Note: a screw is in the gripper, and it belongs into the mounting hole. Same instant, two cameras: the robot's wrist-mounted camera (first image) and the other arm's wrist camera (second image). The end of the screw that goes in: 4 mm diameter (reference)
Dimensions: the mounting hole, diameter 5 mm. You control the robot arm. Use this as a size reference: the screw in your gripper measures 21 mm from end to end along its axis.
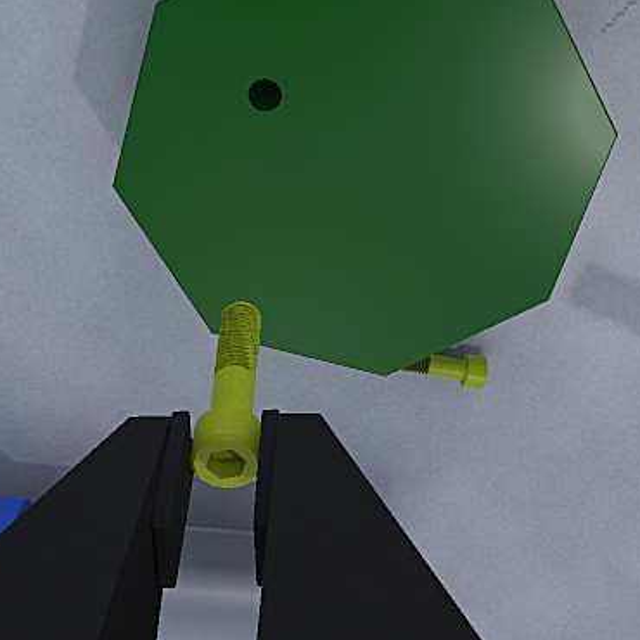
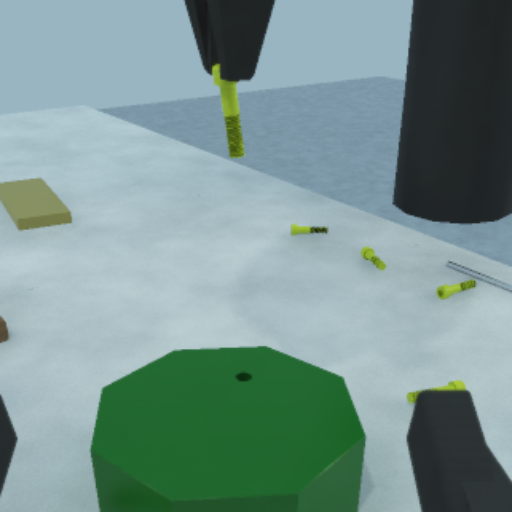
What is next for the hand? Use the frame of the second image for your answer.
Swing the screw's back end 7 degrees right and 2 degrees to the far side, pivoting on its tip. Move the screw 1 mm right and 1 mm to the far side. Then guide it straight in.
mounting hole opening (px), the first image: (265, 95)
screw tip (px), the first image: (241, 316)
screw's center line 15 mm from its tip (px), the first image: (230, 418)
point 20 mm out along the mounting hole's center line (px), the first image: (258, 143)
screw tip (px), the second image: (237, 155)
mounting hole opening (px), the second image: (243, 376)
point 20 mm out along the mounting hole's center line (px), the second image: (243, 316)
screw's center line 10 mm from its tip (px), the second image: (231, 113)
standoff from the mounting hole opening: 65 mm
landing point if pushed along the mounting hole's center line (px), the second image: (239, 378)
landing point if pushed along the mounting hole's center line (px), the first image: (267, 104)
